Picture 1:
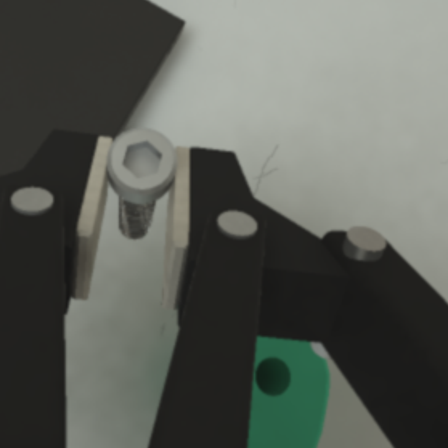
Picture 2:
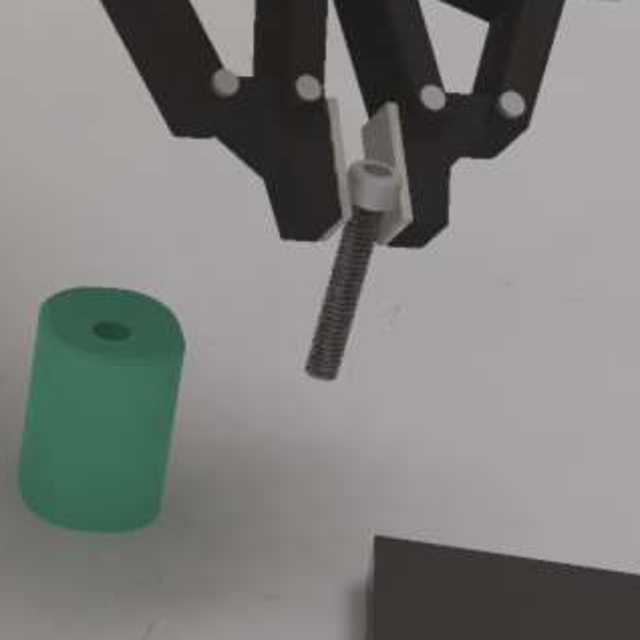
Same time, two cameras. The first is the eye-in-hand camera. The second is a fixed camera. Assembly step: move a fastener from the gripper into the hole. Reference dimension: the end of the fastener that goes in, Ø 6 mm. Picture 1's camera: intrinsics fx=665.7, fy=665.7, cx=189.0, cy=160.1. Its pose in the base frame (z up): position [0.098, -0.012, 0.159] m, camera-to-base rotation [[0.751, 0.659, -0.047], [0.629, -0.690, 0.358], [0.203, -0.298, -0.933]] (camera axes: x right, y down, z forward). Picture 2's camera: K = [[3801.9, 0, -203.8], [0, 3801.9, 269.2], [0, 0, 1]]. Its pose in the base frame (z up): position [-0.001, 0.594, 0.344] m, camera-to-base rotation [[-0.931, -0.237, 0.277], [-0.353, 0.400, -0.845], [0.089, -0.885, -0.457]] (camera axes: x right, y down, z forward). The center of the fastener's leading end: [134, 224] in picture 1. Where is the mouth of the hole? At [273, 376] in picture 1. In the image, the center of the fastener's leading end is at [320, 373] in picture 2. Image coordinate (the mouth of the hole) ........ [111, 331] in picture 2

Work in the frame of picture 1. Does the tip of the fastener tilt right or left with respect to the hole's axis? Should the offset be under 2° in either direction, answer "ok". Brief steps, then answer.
Tip at [134, 224]
30 mm back along its center line: [140, 178]
If it were straight, that would be at [160, 181]
The difference has a component of 20.5 px left
At about 6.91 px/mm, that's 20.5 / 6.91 = 3.0 mm
Its tail end leans asin(3.0 / 30) = 6° that way, so its tip points right
Answer: Right
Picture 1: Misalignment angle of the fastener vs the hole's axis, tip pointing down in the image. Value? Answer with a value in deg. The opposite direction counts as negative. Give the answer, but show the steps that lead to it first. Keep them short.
Tip at [134, 224]
30 mm back along its center line: [140, 178]
If it were straight, that would be at [160, 181]
The difference has a component of 1.7 px up in the image
At about 6.7 px/mm, that's 1.7 / 6.7 = 0.3 mm
Its tail end leans asin(0.3 / 30) = 1° that way, so its tip points down in the image
Answer: 1
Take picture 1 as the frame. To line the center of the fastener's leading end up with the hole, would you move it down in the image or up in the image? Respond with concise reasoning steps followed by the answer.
Tip at [134, 224], hole at [273, 376]
Gap along the axis ≈ 3.6 mm
Pushed straight in, it lands at [132, 228]
Its miss has a component of 144.7 px up in the image
Scale that way ≈ 5.39 px/mm
Offset = 144.7 / 5.39 = 26.8 mm
Answer: Down
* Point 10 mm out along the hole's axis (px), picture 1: [291, 376]
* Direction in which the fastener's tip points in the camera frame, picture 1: [-0.11, 0.31, 0.94]
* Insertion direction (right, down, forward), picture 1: [-0.20, 0.30, 0.93]
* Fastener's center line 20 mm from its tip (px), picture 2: [349, 270]
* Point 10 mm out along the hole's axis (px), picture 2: [119, 280]
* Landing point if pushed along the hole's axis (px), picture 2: [317, 391]
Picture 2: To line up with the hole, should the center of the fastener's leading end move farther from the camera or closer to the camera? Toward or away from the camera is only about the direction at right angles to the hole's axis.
Farther
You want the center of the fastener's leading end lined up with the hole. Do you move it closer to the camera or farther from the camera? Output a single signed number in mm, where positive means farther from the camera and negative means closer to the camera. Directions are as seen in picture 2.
10.3
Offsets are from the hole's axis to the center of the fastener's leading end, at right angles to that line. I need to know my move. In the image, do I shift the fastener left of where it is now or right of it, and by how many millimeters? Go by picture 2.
Left of it, 36.7 mm
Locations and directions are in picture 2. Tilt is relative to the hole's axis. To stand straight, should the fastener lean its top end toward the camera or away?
toward
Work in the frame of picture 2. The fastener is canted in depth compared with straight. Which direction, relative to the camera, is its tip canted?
Toward the camera
